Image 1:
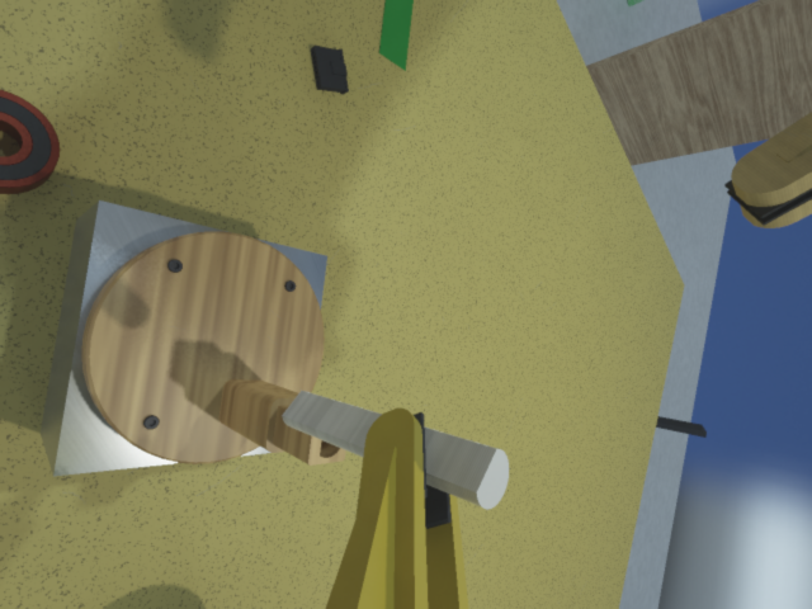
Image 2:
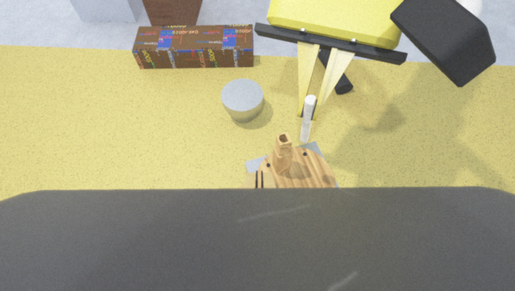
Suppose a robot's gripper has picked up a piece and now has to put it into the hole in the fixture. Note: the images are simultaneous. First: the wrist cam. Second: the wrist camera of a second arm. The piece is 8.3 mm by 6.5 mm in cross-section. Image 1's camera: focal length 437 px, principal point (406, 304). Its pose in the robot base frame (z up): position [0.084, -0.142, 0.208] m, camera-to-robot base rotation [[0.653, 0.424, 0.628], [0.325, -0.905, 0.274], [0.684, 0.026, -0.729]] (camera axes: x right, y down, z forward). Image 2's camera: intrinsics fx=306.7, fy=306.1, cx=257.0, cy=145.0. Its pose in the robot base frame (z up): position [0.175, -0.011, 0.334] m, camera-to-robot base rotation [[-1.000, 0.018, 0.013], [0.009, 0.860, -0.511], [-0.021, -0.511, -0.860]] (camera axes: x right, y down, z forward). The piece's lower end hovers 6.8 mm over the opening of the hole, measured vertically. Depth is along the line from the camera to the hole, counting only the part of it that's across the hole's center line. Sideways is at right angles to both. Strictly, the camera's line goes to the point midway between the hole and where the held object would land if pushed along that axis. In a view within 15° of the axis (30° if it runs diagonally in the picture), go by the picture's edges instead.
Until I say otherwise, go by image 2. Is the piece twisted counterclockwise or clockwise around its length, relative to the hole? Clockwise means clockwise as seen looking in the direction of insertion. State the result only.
clockwise
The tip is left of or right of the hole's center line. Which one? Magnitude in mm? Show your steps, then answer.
Tip at (305, 138), hole at (284, 138)
Gap along the axis ≈ 6.8 mm
Pushed straight in, it lands at (304, 143)
Its miss has a component of 20.7 px right
Scale that way ≈ 1.19 px/mm
Offset = 20.7 / 1.19 = 17.4 mm
=> 17.4 mm right
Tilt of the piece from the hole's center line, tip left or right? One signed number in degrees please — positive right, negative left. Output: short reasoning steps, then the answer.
Tip at (305, 138)
50 mm back along its center line: (310, 100)
If it were straight, that would be at (313, 99)
The difference has a component of 2.4 px left
At about 1.49 px/mm, that's 2.4 / 1.49 = 1.6 mm
Its back end leans asin(1.6 / 50) = 2° that way, so its tip points right
=> 2
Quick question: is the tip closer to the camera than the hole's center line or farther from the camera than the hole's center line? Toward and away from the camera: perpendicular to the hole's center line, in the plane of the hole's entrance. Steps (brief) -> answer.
Image 2: tip at (305, 138), hole at (284, 138)
Image 1: tip at (298, 408), hole at (329, 441)
Let g be the gap along the axis, d the offset away from image 2's camera, and s the offset to the right in image 2
s ≈ 17.4 mm
In image 2 it looks 1.2 mm out along the axis: 0.53 g + 0.84 d - 0.05 s = 1.2
In image 1 it looks -9.4 mm out along the axis: 0.61 g - 0.08 d - 0.79 s = -9.4
Solving: g = 6.9 mm, d = -1.9 mm
=> closer
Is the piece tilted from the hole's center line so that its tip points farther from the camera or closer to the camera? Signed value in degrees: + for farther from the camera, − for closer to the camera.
1
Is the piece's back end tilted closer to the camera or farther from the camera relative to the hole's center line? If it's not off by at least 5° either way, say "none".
none
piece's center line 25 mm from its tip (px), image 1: (371, 435)
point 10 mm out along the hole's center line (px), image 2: (284, 131)
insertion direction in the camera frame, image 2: [0.02, 0.51, 0.86]
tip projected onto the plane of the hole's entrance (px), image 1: (283, 403)
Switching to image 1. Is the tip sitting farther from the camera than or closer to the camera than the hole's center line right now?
closer
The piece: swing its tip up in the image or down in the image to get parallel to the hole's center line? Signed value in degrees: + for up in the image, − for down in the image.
1
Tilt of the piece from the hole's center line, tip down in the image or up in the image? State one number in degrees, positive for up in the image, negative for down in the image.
-1
